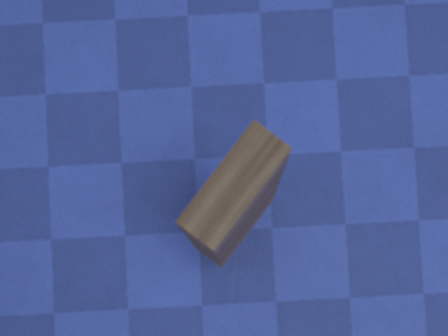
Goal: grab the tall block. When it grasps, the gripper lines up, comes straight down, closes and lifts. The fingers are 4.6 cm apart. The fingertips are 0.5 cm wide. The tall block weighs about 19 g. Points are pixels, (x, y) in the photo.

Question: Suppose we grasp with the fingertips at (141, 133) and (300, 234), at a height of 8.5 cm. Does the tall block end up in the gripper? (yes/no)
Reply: no
